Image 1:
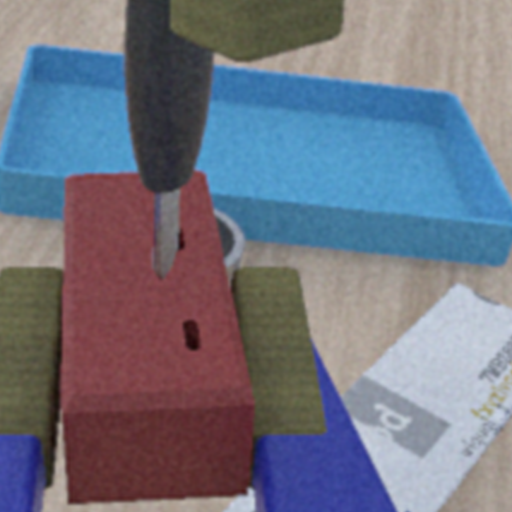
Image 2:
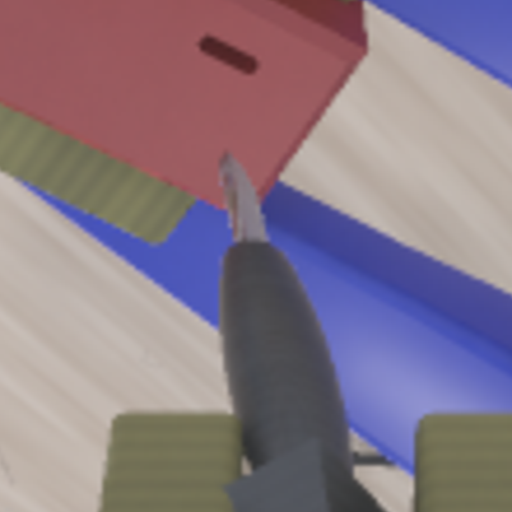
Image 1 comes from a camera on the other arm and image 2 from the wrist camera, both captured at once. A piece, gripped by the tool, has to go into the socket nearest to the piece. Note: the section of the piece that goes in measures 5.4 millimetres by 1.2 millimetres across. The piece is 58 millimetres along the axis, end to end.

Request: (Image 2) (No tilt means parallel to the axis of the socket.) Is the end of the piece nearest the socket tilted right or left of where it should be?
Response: left
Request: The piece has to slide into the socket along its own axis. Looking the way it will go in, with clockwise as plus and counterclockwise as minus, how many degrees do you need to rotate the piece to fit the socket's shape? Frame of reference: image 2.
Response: -27°
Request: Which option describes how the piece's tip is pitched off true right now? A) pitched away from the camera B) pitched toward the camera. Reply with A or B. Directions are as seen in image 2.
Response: B
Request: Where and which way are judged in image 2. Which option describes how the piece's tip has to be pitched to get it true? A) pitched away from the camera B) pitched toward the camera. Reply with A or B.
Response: A
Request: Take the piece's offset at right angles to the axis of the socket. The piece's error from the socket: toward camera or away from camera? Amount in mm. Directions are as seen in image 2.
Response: Away from camera, 4.3 mm.
